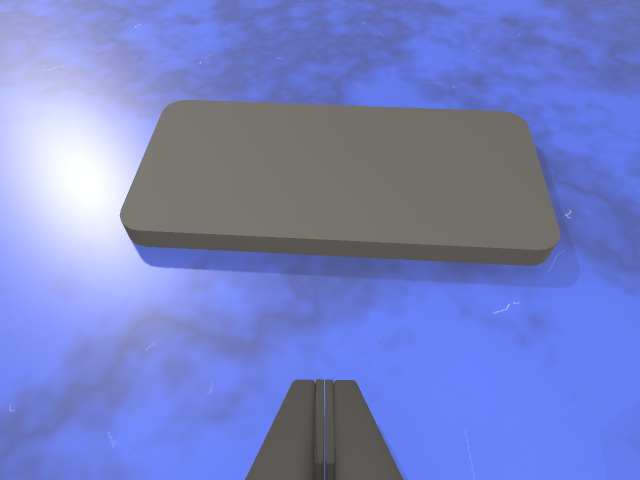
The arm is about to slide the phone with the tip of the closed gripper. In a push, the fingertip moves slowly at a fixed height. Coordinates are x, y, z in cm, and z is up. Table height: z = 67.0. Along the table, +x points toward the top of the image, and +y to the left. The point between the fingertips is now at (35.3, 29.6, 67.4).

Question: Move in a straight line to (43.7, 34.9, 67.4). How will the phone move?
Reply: It slides, and turns clockwise by about 25° (seen from above).

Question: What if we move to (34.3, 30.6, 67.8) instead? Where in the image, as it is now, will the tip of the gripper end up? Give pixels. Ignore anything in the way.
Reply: (279, 431)
